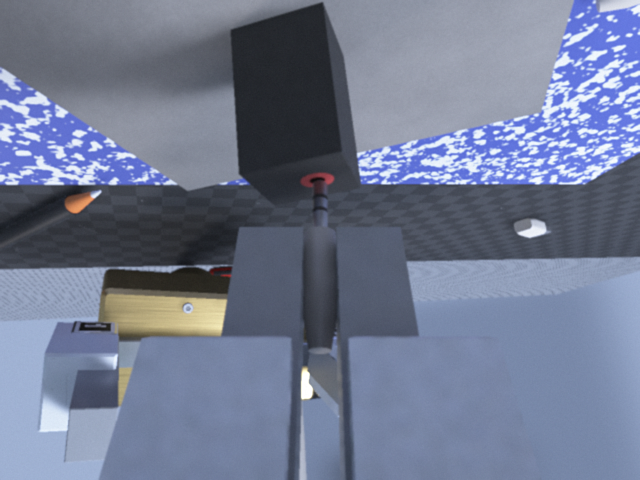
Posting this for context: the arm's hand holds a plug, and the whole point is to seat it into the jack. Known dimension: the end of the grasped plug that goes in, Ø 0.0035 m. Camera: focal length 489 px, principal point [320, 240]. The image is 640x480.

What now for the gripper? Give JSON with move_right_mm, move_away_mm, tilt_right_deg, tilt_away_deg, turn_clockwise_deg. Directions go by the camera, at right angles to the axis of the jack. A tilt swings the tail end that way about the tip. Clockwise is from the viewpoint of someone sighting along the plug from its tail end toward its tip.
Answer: {"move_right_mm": -0.6, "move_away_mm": -0.8, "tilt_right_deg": 5, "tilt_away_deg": 12, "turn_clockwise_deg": 0}

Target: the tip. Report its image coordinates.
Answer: [320, 182]

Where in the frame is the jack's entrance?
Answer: [317, 180]

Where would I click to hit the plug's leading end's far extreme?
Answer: [320, 185]

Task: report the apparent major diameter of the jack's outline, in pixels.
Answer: 16

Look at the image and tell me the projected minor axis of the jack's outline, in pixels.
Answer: 7

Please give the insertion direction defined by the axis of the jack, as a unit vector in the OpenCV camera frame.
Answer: [-0.10, -0.95, 0.29]

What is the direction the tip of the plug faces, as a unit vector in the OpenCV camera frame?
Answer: [0.00, -0.88, 0.48]

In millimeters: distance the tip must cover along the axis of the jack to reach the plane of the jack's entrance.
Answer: 0.4 mm

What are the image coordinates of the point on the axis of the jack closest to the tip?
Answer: [317, 181]

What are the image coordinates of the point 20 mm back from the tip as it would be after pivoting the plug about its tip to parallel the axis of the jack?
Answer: [328, 263]

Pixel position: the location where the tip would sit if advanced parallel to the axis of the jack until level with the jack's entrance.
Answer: [319, 181]
